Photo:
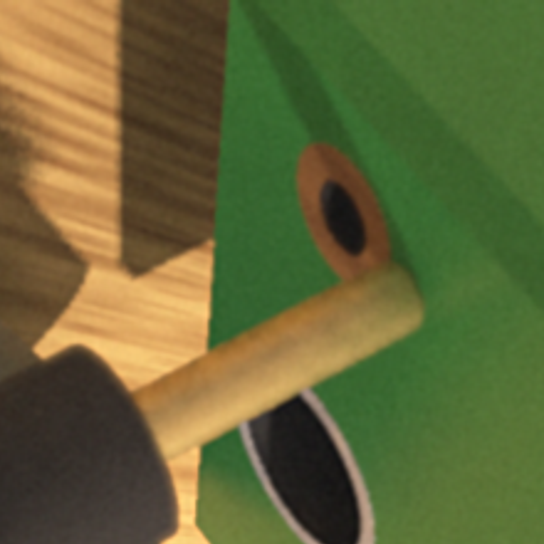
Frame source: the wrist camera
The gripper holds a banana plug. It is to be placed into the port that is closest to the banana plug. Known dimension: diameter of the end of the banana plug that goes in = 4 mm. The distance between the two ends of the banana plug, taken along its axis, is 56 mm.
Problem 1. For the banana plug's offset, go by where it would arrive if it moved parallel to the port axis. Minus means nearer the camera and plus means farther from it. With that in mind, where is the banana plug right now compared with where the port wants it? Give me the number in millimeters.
-3 mm
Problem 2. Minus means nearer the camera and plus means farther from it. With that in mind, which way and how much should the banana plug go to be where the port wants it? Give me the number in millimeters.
+3 mm
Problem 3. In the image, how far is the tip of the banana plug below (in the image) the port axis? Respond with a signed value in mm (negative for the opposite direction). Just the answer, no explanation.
+5
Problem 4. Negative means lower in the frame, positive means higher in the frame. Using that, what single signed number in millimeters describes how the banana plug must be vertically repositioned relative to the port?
+5 mm
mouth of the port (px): (343,218)
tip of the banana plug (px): (407,290)
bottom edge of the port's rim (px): (360,255)
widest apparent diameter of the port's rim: 83 px
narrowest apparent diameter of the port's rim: 38 px
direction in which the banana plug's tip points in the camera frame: [0.85, -0.48, 0.23]
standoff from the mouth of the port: 0 mm
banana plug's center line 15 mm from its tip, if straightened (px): (170,416)
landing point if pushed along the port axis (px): (409,289)
